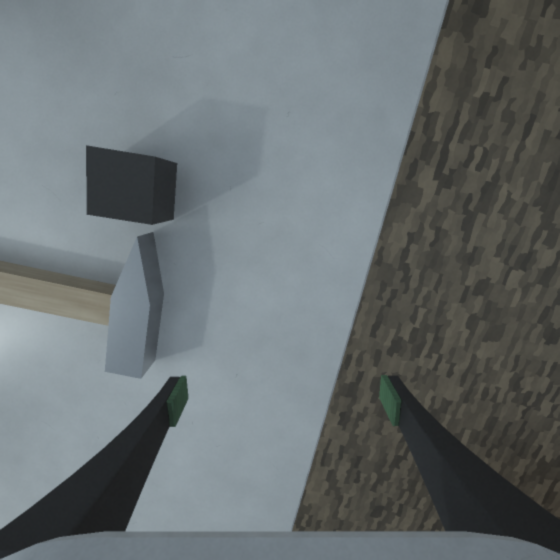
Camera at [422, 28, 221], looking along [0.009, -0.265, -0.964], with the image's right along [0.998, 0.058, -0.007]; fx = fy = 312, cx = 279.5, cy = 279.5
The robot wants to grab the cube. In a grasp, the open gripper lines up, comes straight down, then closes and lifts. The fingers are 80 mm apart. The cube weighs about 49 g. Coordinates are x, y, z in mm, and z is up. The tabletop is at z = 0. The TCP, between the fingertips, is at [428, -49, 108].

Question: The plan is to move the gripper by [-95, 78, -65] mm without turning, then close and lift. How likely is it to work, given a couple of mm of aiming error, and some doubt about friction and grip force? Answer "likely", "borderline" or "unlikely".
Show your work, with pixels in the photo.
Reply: Open fingertips: [46, 183] and [191, 182]
Their height above the table: 43 mm
Way in: clear.
Between the pads: nothing. They close 5 mm short of it.
Answer: unlikely

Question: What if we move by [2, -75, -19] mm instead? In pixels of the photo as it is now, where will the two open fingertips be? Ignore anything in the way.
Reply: [203, 487] and [352, 487]

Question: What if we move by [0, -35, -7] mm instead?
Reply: [193, 443] and [364, 443]
